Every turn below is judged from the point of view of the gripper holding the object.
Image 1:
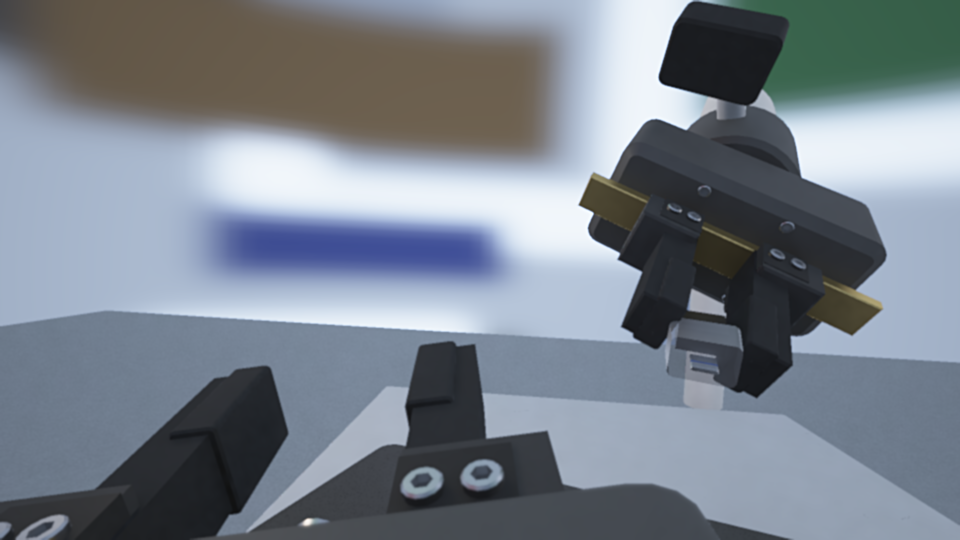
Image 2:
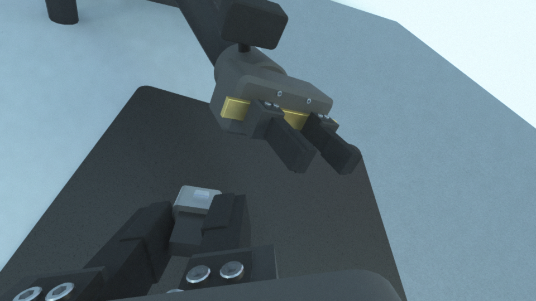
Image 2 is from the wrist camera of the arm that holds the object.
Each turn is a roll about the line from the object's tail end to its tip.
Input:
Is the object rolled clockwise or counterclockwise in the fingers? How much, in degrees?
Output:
Clockwise, 21 degrees
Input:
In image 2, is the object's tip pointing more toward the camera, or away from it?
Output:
Away
